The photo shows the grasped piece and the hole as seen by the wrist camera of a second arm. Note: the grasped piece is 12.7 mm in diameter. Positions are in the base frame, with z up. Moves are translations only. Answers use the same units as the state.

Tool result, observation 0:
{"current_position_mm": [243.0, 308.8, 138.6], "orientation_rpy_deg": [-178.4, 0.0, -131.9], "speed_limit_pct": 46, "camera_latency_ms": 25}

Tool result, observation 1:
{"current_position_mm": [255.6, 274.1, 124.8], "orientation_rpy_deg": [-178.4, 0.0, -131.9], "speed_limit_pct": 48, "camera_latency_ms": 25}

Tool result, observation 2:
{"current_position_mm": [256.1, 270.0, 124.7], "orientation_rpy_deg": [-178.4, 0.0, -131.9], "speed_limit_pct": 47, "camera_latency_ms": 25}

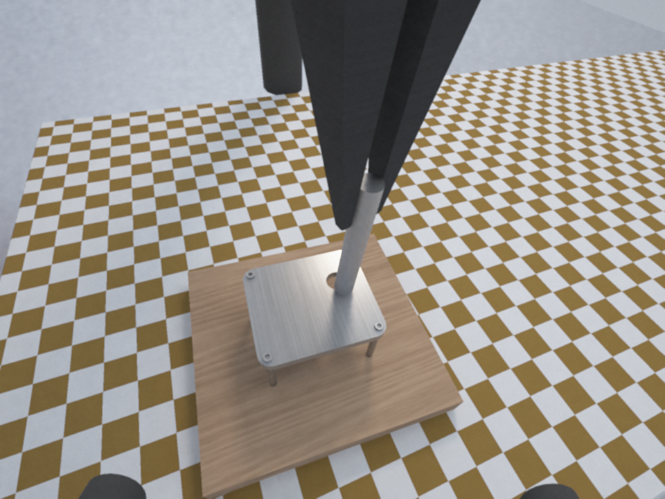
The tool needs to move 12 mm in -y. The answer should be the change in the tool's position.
[0.0, -12.0, 0.0]
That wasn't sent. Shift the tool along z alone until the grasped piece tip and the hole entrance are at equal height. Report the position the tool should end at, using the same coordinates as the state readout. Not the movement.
[256.1, 270.0, 122.9]
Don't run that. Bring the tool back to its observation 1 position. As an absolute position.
[255.6, 274.1, 124.8]
